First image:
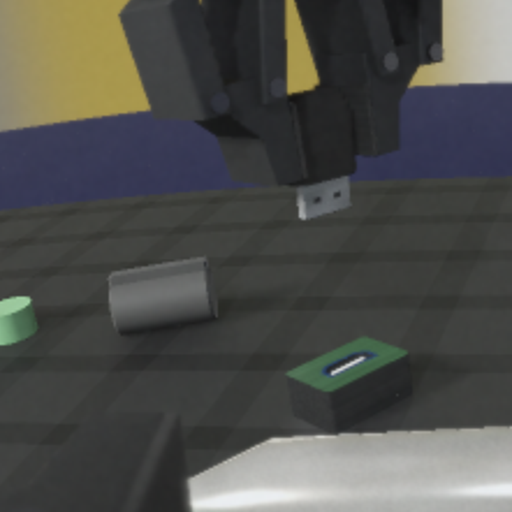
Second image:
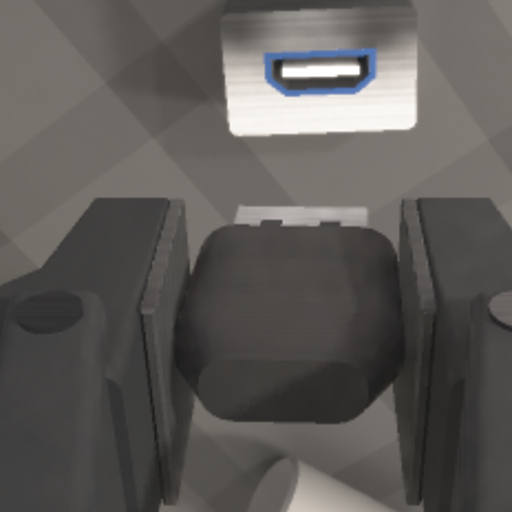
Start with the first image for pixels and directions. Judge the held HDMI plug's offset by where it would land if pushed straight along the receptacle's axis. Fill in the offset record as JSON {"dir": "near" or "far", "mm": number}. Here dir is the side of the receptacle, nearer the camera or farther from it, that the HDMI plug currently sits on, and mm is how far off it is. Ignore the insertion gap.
{"dir": "far", "mm": 4.9}
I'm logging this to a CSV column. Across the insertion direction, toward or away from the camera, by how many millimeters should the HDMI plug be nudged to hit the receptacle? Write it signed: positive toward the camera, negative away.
4.9
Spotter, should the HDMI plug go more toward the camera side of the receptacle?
Yes
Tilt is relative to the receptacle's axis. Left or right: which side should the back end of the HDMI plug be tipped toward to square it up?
Left
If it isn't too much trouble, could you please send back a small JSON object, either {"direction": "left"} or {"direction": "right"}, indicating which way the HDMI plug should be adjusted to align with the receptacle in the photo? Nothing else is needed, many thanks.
{"direction": "right"}
